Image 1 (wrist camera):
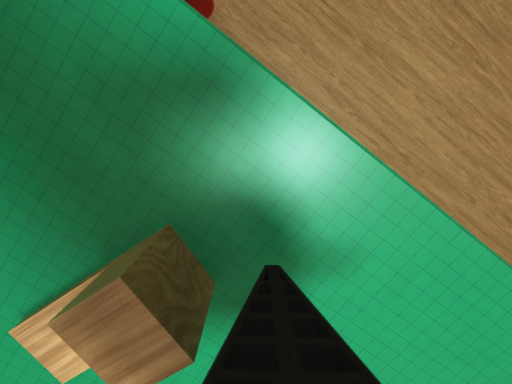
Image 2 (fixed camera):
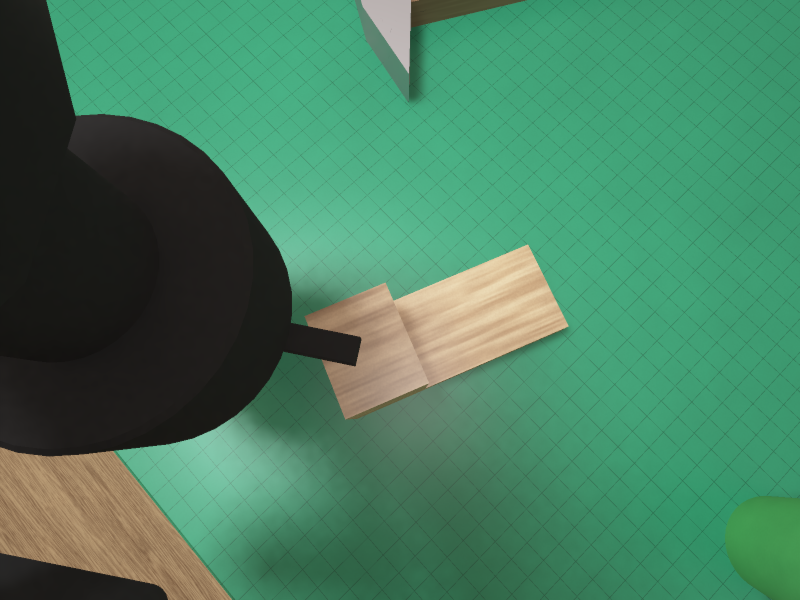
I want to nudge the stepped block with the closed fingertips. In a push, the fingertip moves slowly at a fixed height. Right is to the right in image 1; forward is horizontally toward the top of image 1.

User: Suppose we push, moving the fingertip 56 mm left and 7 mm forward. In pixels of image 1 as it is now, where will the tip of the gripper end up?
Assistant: (162, 262)

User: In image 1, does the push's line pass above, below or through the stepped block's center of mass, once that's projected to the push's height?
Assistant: Above it

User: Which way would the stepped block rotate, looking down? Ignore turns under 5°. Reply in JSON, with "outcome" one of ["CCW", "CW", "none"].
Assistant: {"outcome": "CCW"}
